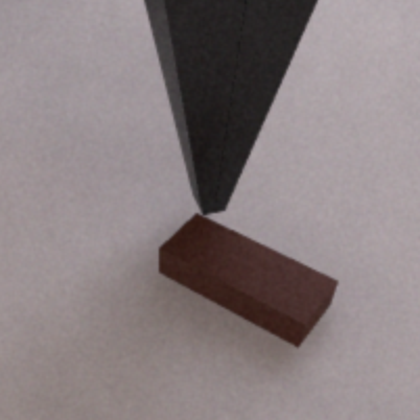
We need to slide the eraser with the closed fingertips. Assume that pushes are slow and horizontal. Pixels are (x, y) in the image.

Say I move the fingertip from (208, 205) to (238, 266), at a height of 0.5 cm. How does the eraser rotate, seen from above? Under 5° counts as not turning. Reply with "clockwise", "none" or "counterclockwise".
counterclockwise
